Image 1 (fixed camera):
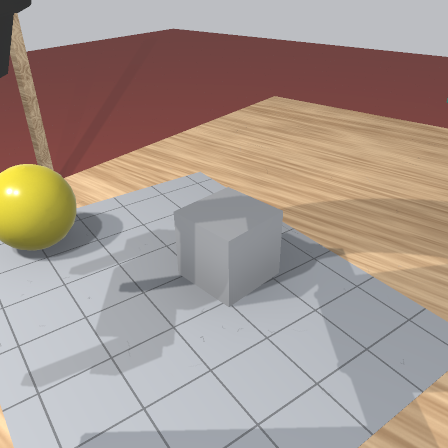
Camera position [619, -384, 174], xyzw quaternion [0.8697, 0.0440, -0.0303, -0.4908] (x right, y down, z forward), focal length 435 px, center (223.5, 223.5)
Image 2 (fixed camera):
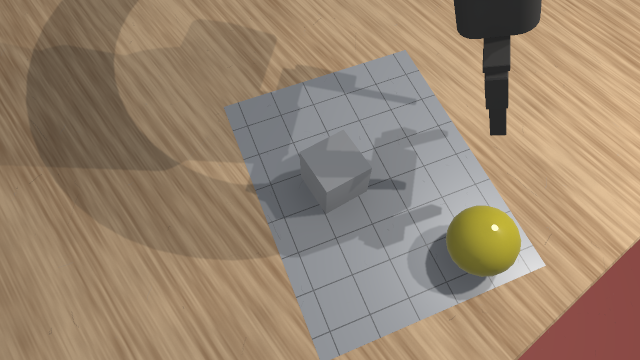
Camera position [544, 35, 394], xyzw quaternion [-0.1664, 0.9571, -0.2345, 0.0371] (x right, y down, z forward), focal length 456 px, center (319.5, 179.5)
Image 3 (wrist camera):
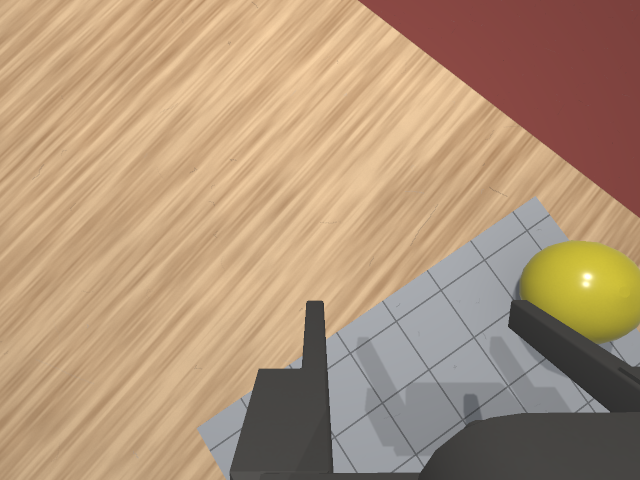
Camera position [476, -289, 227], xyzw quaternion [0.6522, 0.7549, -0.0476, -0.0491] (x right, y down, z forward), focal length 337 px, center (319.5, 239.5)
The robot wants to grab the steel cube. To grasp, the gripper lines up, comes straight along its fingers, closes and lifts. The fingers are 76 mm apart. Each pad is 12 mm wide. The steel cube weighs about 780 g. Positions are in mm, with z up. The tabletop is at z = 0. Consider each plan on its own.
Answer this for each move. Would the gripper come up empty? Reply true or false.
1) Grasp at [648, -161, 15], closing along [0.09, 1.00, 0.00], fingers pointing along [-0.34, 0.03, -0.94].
true
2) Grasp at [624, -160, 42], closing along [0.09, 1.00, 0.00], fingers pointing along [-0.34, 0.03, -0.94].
true
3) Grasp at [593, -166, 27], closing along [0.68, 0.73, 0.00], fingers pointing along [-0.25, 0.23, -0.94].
false
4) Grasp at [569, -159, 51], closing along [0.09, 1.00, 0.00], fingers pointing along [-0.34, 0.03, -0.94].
true
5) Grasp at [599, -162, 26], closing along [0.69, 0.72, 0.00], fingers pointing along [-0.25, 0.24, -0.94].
false
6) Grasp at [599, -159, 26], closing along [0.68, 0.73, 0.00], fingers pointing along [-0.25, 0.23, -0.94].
false
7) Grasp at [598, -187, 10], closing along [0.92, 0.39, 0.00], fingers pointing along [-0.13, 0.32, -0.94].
true
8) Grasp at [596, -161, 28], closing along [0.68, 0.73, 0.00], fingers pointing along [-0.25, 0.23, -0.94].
false
